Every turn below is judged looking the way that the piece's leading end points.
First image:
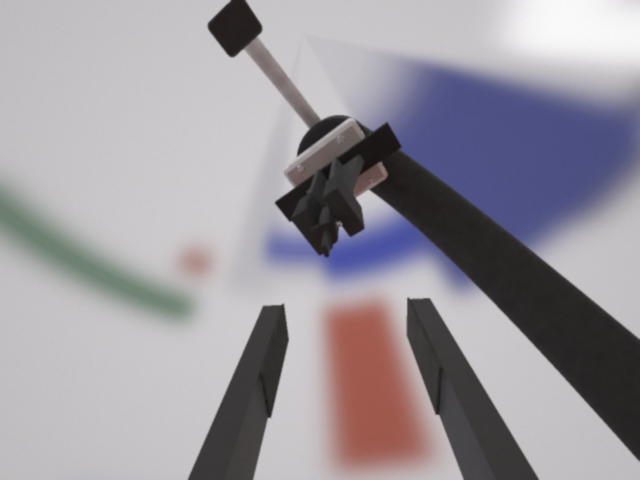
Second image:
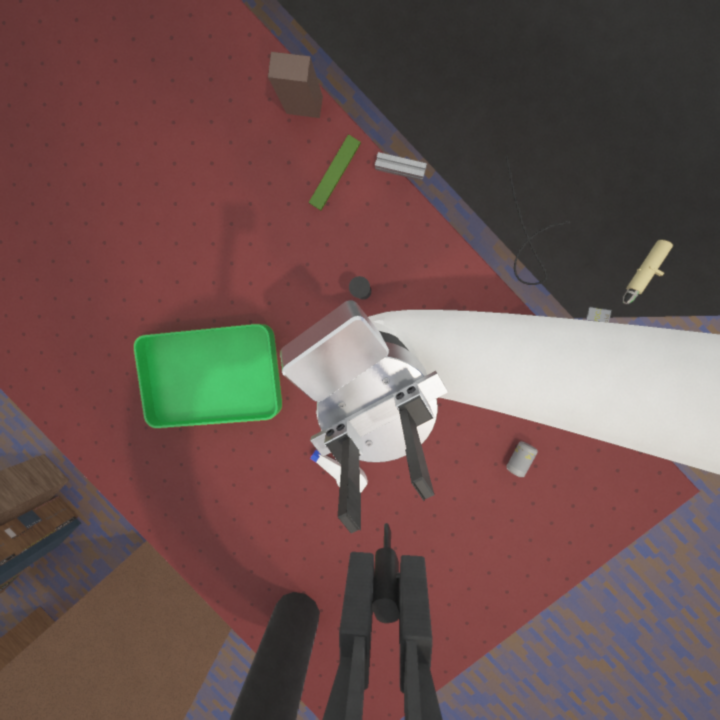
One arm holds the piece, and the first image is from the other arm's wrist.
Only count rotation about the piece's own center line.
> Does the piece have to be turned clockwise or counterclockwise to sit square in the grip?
clockwise

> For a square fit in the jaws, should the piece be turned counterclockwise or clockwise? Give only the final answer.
clockwise
